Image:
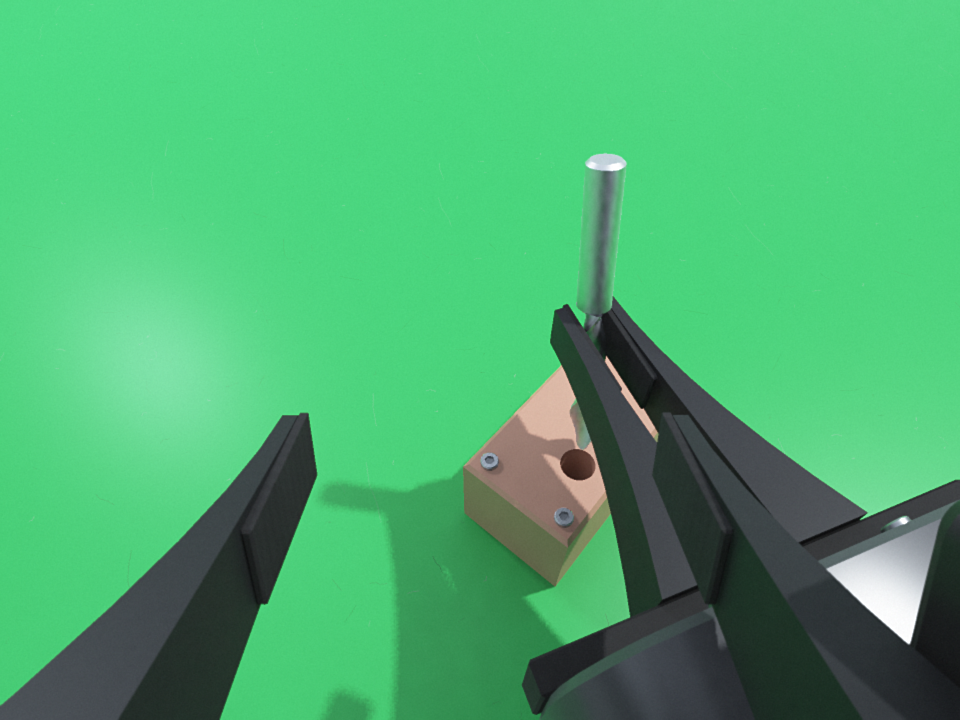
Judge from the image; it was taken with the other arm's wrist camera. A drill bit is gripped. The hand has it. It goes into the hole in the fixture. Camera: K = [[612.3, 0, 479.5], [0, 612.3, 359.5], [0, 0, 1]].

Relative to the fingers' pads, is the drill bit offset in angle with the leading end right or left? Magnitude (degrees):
Left, 3°
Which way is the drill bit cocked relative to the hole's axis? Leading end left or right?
Right
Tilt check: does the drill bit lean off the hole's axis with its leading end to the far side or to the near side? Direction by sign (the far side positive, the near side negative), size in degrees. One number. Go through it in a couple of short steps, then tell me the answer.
Leading end at (582, 439)
50 mm back along its center line: (595, 289)
If it were straight, that would be at (613, 325)
The difference has a component of 35.5 px to the far side
At about 3.11 px/mm, that's 35.5 / 3.11 = 11.4 mm
Its back end leans asin(11.4 / 50) = 13° that way, so its leading end points to the near side
Final answer: -13
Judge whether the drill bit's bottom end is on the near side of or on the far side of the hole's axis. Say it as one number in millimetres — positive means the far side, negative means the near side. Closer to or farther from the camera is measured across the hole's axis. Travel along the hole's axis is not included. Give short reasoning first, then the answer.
Leading end at (582, 439), hole at (577, 464)
Gap along the axis ≈ 5.6 mm
Pushed straight in, it lands at (579, 448)
Its miss has a component of 15.6 px to the far side
Scale that way ≈ 2.95 px/mm
Offset = 15.6 / 2.95 = 5.3 mm
Final answer: 5.3
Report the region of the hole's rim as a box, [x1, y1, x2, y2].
[560, 449, 595, 480]
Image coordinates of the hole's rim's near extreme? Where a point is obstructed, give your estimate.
(573, 479)
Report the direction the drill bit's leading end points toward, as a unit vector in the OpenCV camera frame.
[0.04, 0.80, 0.60]
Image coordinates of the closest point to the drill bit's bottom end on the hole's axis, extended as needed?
(580, 455)
